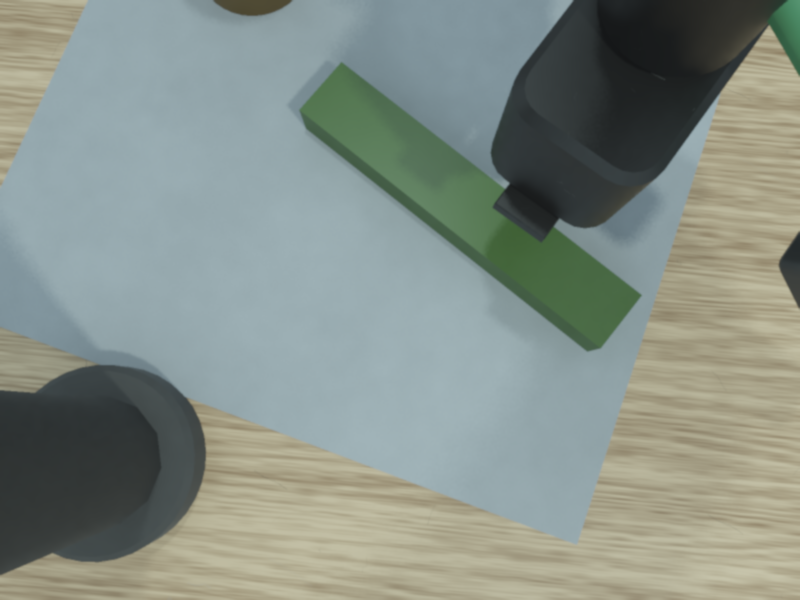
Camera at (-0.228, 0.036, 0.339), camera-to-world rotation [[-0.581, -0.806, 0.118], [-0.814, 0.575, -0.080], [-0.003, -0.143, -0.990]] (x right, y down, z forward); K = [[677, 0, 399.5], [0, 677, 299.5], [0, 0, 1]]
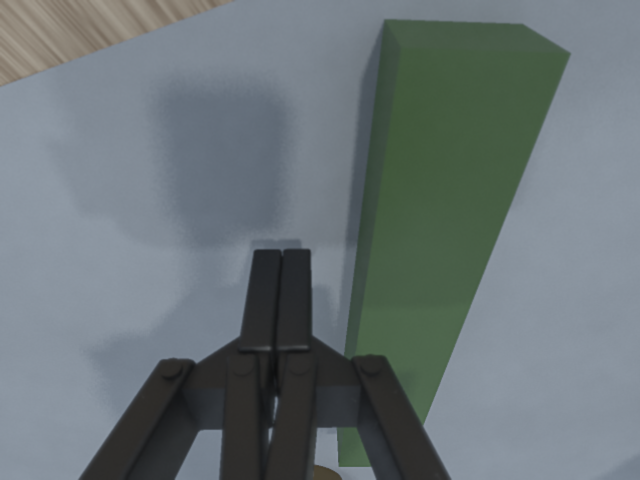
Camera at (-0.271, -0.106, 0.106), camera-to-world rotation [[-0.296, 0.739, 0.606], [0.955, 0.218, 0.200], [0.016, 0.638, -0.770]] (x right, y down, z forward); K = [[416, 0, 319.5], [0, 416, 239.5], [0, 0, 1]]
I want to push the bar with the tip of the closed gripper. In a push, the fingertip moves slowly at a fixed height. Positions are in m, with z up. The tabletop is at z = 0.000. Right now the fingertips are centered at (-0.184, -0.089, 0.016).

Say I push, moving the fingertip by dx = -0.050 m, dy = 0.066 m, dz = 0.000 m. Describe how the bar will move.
It slides, and turns clockwise by about 30° (seen from above).

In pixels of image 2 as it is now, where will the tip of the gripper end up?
(577, 191)
